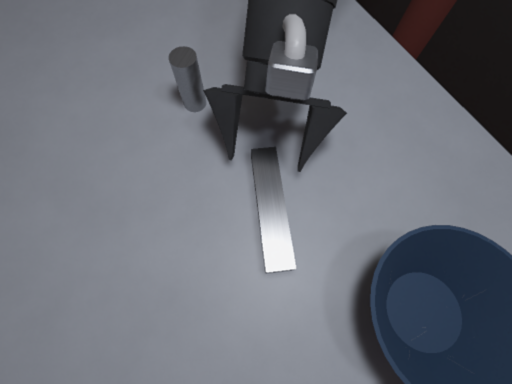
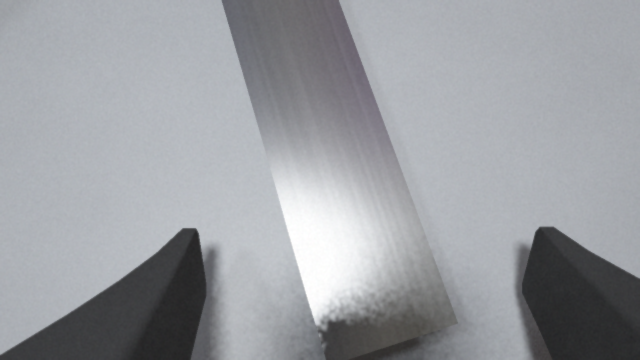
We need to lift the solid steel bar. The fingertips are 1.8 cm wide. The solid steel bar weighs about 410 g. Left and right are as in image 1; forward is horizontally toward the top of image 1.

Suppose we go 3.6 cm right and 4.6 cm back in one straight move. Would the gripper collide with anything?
Yes.
